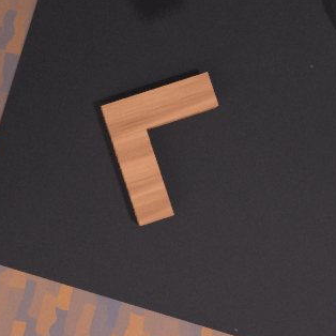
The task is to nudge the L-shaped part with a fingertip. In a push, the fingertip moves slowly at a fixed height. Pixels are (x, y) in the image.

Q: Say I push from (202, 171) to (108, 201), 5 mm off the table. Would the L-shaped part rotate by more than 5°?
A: Yes.
